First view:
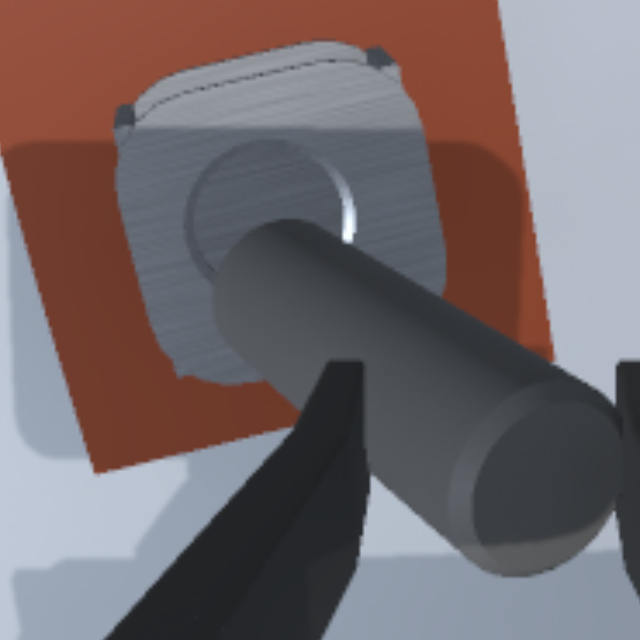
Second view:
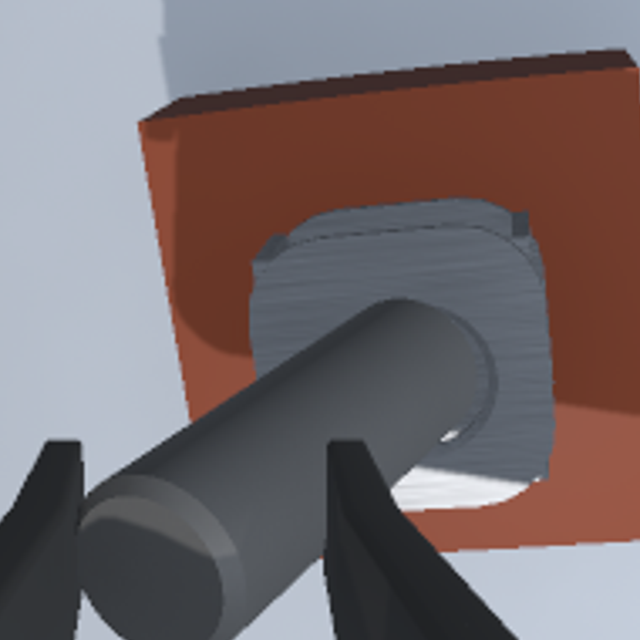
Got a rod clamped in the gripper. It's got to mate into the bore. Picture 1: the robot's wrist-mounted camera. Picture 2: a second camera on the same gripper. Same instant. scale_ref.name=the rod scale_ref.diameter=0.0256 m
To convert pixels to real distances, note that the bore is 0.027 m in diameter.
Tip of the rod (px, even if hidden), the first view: (278, 290)

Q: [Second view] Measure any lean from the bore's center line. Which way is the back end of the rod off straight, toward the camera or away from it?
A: Away from the camera, by 4°.

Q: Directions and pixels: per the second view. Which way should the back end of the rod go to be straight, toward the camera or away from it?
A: Toward the camera, by 4°.
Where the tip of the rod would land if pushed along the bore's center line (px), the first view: (272, 265)
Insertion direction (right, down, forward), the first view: [-0.22, -0.36, 0.91]
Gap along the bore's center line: 13.6 mm
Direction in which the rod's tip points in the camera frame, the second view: [0.50, -0.34, 0.79]
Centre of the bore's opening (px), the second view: (416, 382)
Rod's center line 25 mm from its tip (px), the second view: (352, 414)

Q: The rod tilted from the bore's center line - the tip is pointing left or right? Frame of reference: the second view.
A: Right

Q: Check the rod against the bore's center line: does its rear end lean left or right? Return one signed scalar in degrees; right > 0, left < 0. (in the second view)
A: -17
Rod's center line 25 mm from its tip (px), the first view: (339, 334)
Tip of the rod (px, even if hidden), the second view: (411, 366)
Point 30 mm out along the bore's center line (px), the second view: (401, 444)
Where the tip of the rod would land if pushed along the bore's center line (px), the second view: (417, 341)

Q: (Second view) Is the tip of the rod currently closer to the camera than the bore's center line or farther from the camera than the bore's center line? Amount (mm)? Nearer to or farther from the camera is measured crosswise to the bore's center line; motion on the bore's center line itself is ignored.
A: 7.7 mm closer
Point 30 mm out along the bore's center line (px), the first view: (284, 275)
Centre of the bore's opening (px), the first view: (269, 223)

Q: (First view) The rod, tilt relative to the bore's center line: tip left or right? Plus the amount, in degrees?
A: 17 deg left

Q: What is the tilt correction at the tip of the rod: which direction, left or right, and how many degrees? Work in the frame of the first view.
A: Right, 17°
